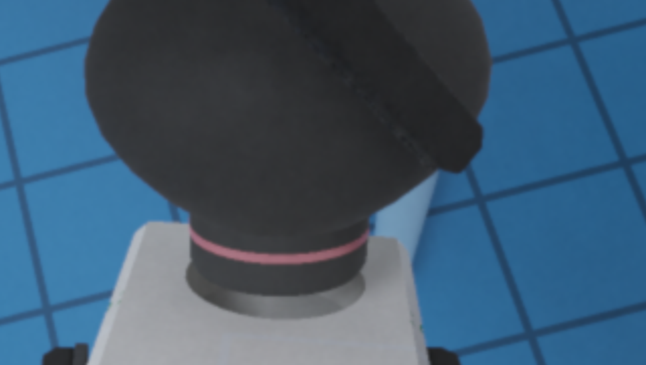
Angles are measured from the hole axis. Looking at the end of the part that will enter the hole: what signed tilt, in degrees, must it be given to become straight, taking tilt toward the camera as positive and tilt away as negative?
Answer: -2°
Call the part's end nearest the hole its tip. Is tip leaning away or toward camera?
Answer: toward
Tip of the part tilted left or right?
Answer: Right
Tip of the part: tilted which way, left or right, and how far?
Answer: 3° to the right
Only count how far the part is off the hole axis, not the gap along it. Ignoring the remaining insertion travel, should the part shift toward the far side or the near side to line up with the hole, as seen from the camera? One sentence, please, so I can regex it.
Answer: It should shift toward the far side.
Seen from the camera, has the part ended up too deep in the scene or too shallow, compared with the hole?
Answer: Too shallow
